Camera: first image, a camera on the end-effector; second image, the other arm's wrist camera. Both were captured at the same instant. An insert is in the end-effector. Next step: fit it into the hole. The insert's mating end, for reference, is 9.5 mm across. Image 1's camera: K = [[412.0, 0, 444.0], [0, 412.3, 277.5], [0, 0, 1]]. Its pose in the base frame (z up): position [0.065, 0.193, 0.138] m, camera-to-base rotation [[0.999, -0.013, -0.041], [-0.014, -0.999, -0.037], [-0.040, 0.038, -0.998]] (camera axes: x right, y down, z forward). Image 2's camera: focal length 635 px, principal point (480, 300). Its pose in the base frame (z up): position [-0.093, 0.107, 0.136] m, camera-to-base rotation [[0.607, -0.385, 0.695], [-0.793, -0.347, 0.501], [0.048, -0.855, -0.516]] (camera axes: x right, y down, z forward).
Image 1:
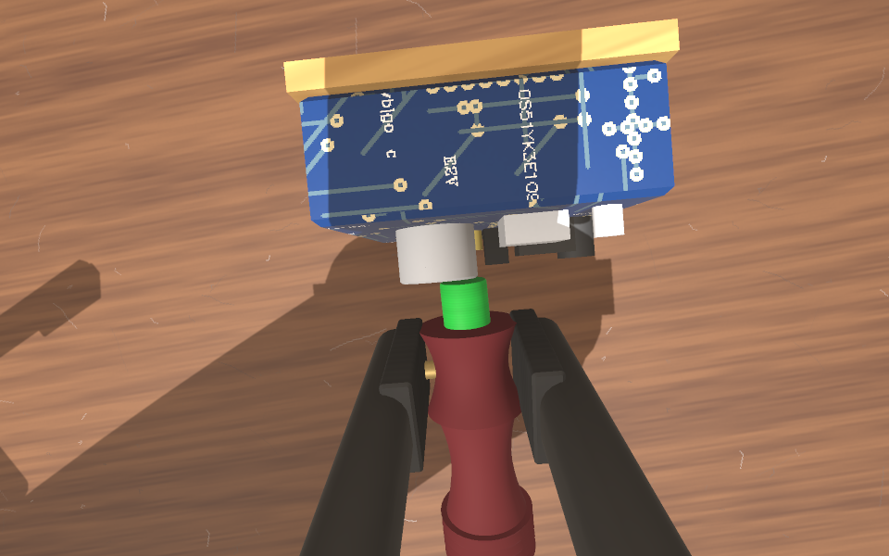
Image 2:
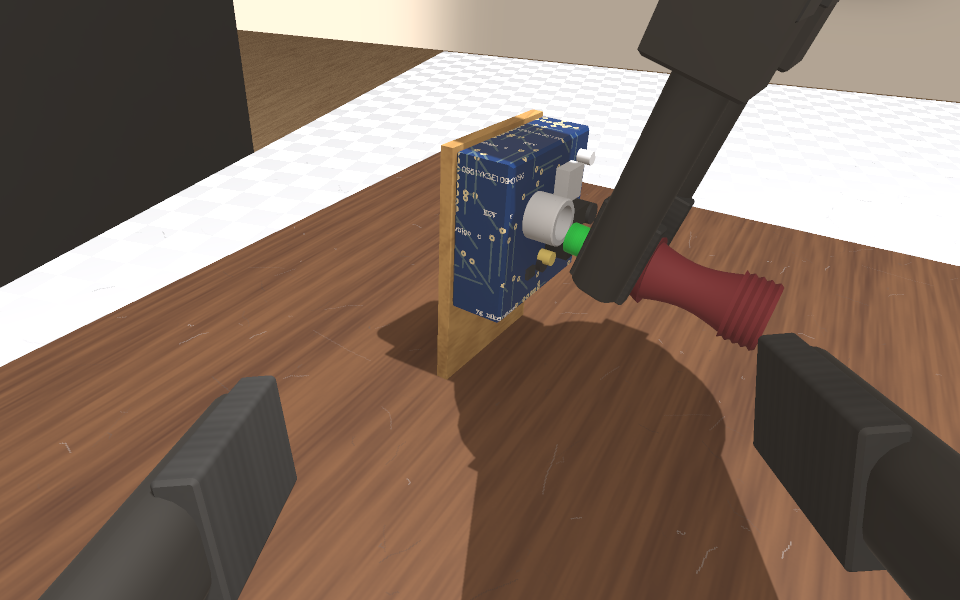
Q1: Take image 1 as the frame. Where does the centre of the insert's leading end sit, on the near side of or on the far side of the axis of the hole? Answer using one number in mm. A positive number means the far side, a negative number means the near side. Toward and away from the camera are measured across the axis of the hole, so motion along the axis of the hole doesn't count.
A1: 5.7

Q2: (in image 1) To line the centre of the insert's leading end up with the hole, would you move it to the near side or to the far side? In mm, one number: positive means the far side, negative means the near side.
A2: -5.7

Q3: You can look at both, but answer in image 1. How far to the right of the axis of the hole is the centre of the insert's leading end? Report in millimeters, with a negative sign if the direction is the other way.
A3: 4.5

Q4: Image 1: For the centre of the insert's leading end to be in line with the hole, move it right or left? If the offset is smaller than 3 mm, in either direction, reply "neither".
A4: Left

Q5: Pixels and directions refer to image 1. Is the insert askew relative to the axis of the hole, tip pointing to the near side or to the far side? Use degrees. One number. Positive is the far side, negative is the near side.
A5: -6

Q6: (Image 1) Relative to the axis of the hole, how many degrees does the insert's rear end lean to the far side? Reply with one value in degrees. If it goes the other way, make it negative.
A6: 6

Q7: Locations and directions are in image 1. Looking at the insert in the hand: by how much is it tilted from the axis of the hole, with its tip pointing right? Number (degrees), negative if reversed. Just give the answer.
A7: -1
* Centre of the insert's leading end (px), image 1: (462, 280)
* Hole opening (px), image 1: (439, 280)
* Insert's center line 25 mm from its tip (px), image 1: (475, 397)
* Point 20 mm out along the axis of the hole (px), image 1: (448, 386)
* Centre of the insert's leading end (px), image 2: (570, 236)
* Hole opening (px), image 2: (563, 223)
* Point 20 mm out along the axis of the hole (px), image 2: (627, 242)
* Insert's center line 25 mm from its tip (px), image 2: (646, 268)
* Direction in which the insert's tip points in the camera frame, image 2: [-0.83, -0.40, 0.38]
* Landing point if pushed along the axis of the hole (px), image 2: (568, 236)
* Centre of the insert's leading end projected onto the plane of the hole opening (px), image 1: (462, 277)

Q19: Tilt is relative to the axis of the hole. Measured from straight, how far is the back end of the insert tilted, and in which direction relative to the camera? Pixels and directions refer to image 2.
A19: 4°, away from the camera

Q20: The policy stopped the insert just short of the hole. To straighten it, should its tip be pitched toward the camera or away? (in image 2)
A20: Its tip should be pitched away from the camera.
